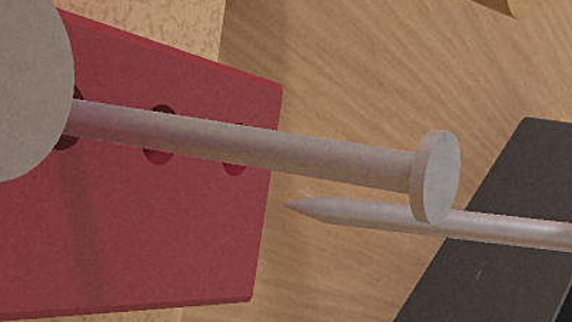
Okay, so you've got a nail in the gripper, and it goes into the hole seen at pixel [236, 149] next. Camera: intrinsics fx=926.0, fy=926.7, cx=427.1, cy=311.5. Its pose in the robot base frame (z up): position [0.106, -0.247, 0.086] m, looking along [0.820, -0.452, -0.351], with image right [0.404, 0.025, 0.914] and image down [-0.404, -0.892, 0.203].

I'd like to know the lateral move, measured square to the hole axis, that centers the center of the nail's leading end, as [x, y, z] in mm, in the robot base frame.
[2.6, 3.9, 0.0]
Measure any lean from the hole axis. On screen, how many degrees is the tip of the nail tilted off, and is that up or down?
4°, down
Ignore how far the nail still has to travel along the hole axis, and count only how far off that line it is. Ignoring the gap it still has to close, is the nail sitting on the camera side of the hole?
Yes
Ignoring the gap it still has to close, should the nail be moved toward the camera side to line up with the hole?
No
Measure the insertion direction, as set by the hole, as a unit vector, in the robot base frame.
[0.00, 0.00, -1.00]
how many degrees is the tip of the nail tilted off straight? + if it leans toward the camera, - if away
+19°
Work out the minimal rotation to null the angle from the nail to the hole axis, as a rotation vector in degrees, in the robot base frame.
[-4, -19, 0]
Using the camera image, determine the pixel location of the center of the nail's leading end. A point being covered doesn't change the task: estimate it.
[284, 204]
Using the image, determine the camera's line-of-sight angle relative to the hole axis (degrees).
56
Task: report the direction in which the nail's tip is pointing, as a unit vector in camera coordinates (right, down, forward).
[-0.99, -0.12, 0.04]
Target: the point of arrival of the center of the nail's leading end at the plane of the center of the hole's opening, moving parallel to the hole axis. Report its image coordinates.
[224, 193]
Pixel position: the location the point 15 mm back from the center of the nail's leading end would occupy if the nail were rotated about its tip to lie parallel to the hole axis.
[419, 230]
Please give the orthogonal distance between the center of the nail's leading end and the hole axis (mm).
5
